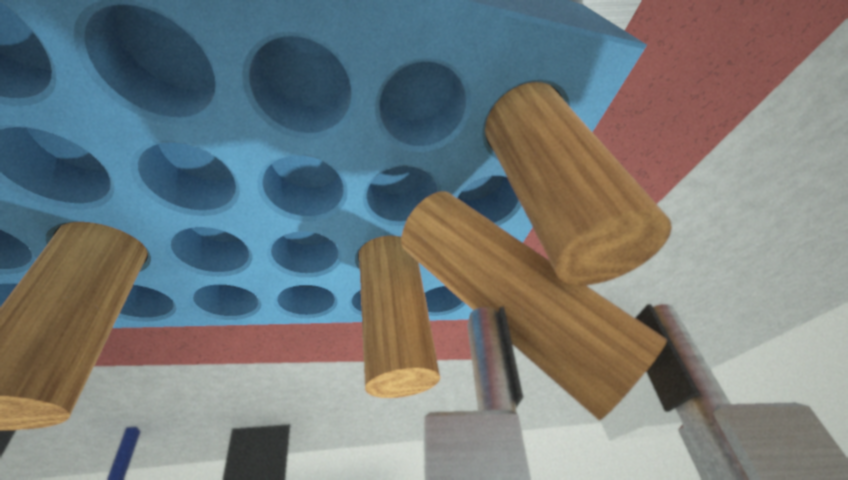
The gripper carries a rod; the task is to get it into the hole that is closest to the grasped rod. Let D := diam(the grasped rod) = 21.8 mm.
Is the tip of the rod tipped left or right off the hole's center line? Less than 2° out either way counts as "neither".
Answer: Left

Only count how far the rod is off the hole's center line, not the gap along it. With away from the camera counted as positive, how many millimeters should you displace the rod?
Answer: -2.3 mm

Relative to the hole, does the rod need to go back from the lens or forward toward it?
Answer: Forward toward the lens, 2.3 mm.

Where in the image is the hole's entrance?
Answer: [402, 198]

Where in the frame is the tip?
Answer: [429, 223]

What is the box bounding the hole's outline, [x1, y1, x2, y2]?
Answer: [366, 168, 437, 223]

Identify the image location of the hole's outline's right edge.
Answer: [437, 190]

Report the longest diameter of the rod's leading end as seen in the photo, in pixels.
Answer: 72 px

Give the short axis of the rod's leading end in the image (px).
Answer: 39 px

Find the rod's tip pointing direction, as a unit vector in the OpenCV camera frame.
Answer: [-0.66, -0.54, 0.51]

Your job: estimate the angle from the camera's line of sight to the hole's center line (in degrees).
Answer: 41°

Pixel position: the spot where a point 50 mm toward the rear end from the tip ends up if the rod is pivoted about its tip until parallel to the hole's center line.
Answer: [469, 393]

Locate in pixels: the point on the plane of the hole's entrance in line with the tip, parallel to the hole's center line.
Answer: [423, 199]
